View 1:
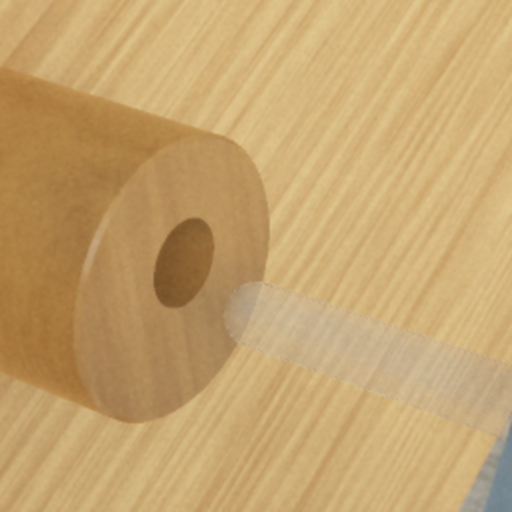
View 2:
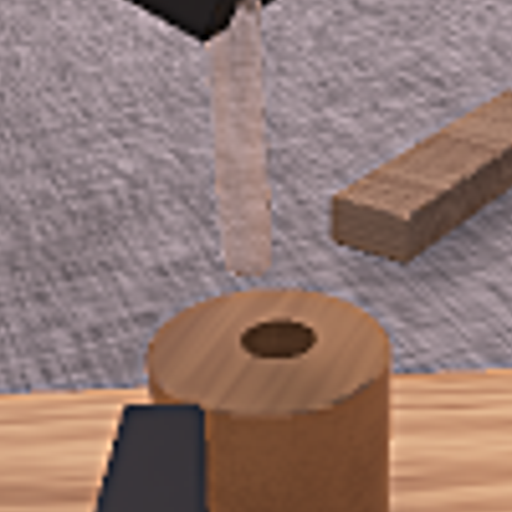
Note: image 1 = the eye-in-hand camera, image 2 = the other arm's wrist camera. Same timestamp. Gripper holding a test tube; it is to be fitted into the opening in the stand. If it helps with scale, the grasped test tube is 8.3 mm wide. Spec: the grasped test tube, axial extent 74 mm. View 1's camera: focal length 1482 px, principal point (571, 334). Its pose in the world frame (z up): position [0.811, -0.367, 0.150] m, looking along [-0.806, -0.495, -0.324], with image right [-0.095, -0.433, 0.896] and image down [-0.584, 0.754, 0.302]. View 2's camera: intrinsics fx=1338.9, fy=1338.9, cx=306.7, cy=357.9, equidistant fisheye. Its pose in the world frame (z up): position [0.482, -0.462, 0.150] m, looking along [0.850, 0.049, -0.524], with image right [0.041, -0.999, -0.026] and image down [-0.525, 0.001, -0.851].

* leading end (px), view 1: (232, 306)
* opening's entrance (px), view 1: (184, 263)
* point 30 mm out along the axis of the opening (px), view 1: (382, 333)
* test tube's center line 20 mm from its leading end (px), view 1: (365, 352)
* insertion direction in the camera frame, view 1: [-0.90, -0.30, 0.32]
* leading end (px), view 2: (248, 274)
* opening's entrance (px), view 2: (278, 339)
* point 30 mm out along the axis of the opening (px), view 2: (271, 168)
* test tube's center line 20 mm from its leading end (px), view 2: (240, 156)
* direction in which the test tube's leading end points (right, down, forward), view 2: [0.04, 0.88, 0.48]
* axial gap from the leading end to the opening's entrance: 11 mm
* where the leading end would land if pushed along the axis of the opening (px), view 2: (251, 334)
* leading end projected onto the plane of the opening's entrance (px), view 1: (161, 280)
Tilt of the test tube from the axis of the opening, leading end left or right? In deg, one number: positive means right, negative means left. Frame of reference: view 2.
1
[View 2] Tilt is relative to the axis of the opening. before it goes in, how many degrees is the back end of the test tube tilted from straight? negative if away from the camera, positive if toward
-3°
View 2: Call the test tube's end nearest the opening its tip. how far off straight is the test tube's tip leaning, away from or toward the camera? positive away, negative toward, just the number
-3°
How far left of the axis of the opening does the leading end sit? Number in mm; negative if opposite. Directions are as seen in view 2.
4
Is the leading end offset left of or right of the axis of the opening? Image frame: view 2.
left
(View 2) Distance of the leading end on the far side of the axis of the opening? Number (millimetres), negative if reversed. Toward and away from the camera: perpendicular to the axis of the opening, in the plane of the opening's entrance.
2
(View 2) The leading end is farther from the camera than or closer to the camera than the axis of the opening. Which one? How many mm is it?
2 mm farther
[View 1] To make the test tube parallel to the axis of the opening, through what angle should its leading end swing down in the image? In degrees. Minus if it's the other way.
-1
